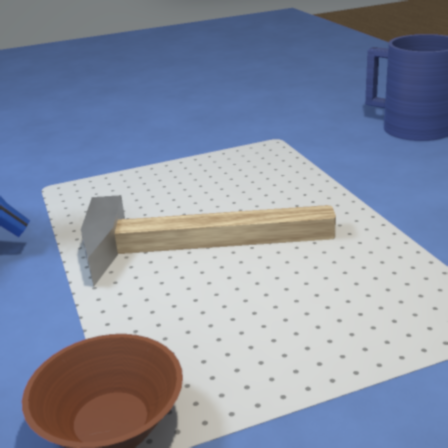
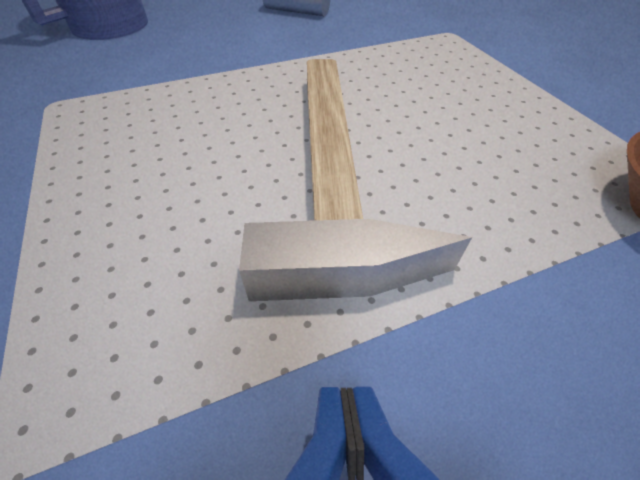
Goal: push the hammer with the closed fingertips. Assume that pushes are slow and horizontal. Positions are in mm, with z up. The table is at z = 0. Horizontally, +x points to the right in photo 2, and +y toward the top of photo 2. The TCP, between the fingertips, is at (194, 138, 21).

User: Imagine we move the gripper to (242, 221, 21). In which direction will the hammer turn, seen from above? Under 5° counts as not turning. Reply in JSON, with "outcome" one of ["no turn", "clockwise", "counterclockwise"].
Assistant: {"outcome": "counterclockwise"}
